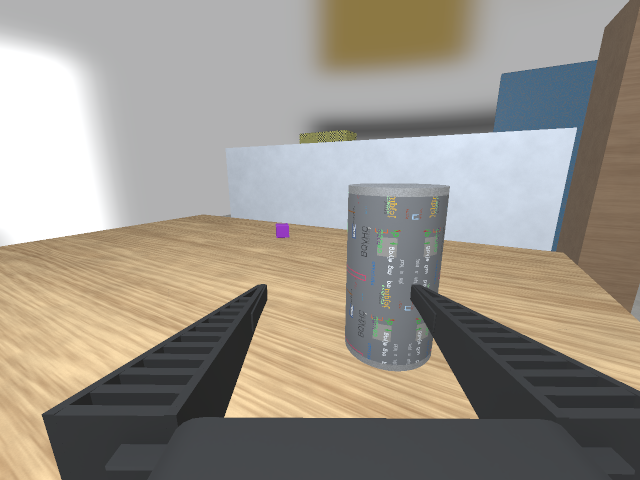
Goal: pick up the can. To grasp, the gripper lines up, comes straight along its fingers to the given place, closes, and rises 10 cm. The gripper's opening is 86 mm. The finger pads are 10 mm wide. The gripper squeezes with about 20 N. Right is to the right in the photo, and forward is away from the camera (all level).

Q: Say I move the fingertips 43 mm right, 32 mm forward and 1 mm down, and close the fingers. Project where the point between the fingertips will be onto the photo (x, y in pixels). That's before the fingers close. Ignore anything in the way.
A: [395, 273]

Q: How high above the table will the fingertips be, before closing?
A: 60 mm

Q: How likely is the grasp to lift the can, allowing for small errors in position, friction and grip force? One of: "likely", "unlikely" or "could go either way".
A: likely

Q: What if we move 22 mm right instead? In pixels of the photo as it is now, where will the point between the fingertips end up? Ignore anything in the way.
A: [375, 291]

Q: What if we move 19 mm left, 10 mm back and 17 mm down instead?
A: [306, 326]

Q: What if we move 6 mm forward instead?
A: [338, 287]

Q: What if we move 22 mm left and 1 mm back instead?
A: [302, 292]

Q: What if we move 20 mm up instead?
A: [339, 259]

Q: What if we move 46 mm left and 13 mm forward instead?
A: [266, 283]

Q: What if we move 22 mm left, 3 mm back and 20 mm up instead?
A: [302, 261]
